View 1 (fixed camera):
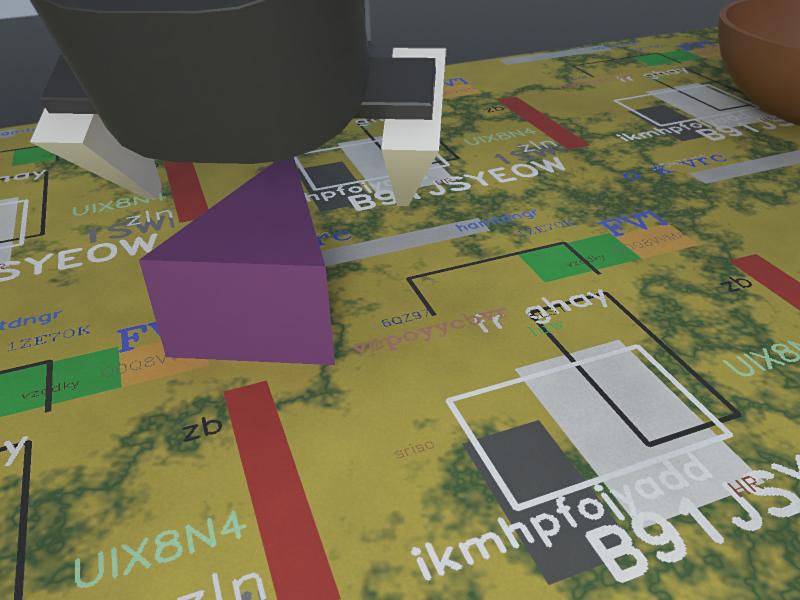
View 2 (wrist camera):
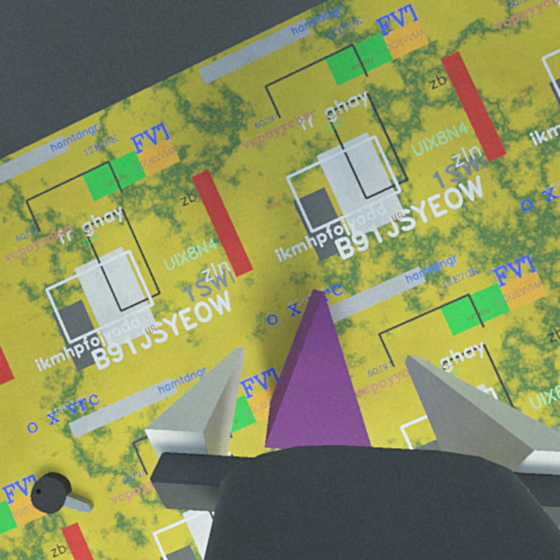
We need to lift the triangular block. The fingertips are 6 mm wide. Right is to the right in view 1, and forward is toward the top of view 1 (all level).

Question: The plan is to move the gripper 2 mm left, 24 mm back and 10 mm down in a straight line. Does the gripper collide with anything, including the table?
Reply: No
